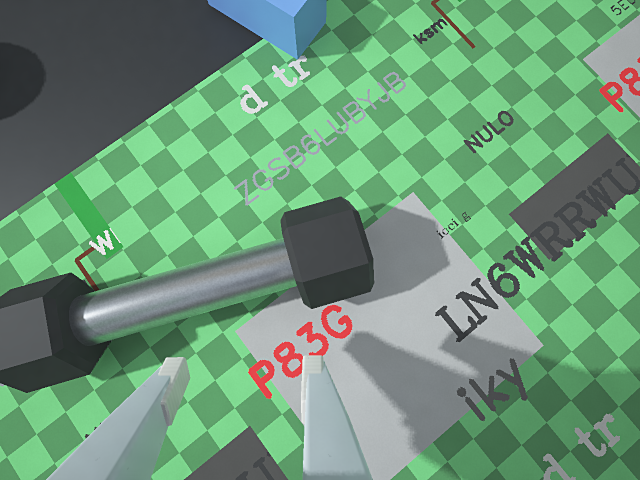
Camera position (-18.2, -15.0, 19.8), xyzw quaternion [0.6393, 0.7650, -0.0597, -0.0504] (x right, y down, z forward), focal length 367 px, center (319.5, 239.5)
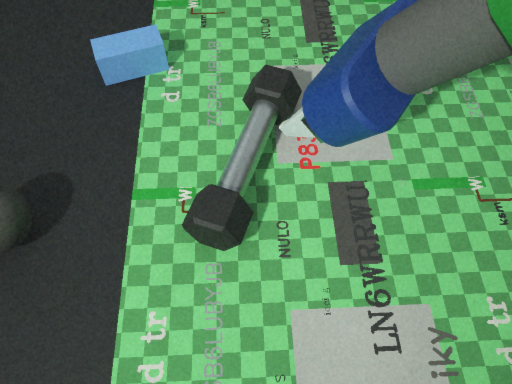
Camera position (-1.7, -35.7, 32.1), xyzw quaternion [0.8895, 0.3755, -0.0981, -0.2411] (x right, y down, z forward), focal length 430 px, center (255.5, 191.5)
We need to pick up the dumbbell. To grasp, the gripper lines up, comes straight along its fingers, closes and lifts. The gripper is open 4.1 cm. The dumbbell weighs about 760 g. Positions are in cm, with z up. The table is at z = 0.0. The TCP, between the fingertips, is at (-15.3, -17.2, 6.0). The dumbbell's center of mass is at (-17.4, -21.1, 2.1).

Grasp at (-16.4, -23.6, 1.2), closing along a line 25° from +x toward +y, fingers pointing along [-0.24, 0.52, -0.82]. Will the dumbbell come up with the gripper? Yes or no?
Yes
